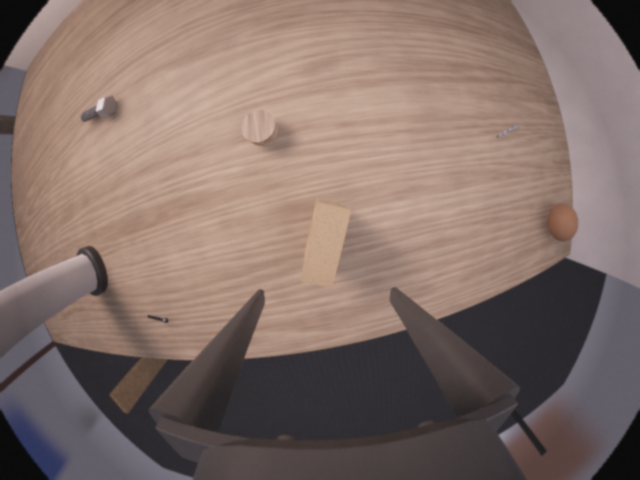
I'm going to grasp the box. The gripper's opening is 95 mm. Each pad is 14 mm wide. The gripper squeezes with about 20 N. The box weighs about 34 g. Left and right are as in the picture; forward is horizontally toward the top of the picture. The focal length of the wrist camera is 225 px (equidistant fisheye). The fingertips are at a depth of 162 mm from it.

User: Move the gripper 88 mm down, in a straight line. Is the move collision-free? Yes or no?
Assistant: Yes
